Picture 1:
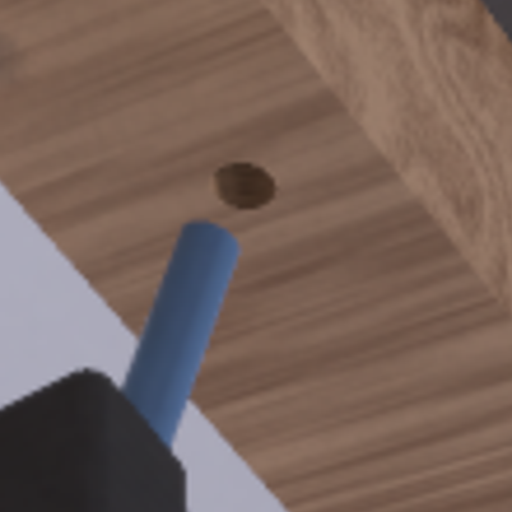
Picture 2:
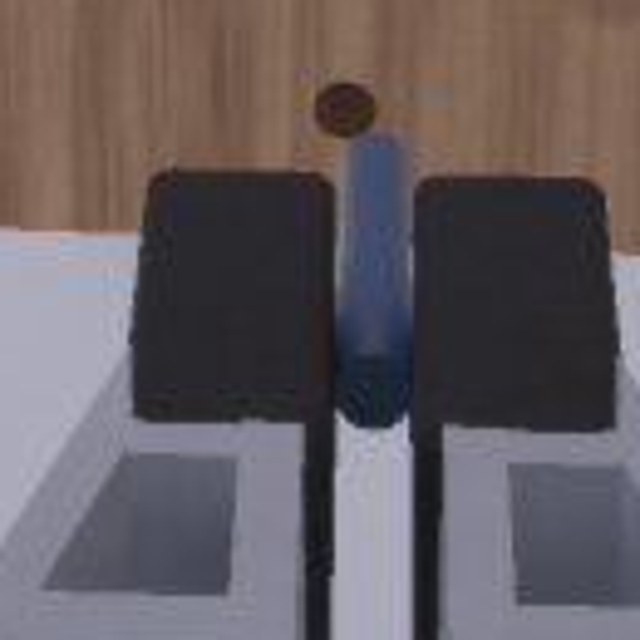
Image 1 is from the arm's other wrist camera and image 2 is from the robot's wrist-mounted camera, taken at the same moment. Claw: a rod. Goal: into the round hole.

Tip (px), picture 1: (209, 242)
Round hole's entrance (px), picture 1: (243, 186)
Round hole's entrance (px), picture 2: (345, 110)
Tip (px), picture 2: (375, 163)
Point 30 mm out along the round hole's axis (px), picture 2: (317, 405)
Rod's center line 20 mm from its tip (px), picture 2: (374, 297)
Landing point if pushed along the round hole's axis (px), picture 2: (379, 105)
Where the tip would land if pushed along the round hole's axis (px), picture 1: (219, 166)
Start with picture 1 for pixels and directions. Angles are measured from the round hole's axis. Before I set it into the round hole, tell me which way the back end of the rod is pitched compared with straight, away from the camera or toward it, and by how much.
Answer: Away from the camera by 5°
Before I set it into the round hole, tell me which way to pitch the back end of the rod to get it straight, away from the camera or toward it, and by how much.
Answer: Toward the camera by 5°
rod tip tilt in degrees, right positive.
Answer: 10
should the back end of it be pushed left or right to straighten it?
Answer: right
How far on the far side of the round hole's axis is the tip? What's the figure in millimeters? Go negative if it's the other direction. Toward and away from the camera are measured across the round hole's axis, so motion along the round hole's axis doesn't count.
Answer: -1.5
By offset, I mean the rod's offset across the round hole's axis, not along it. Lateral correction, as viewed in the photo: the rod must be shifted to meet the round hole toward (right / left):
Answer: Right
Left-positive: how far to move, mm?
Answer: -1.8 mm
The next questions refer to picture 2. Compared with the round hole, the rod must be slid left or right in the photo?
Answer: Left
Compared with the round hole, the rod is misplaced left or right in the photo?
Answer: Right
